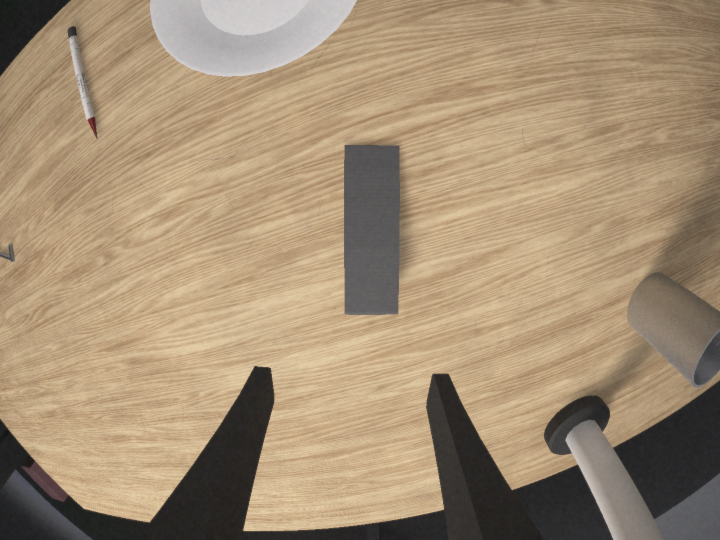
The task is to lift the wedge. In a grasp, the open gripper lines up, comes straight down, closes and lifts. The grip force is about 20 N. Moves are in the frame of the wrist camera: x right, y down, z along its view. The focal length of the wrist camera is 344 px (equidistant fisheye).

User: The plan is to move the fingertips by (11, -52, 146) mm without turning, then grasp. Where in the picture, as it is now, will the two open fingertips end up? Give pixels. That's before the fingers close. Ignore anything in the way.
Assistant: (335, 249) and (405, 252)

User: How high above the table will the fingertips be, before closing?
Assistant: 10 mm

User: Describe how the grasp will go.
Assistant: It's held firmly, and lifts cleanly.

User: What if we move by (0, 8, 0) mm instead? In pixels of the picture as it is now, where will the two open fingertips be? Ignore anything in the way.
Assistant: (273, 404) and (426, 410)

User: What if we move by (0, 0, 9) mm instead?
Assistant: (279, 374) and (424, 380)

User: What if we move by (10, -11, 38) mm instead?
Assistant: (316, 331) and (434, 334)

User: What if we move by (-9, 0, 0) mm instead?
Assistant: (247, 381) and (402, 389)
